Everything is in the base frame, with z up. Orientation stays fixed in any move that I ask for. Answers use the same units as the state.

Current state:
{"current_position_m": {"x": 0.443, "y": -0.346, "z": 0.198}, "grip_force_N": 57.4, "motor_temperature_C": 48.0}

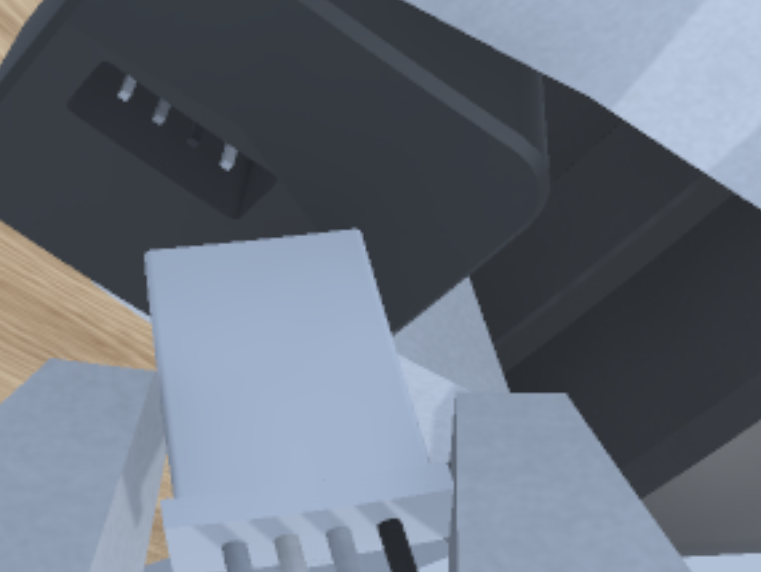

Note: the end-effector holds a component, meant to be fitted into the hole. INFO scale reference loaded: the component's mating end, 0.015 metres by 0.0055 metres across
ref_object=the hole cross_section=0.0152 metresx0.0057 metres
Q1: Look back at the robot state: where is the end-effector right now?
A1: {"x": 0.443, "y": -0.346, "z": 0.198}
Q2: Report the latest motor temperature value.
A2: 48.0 C
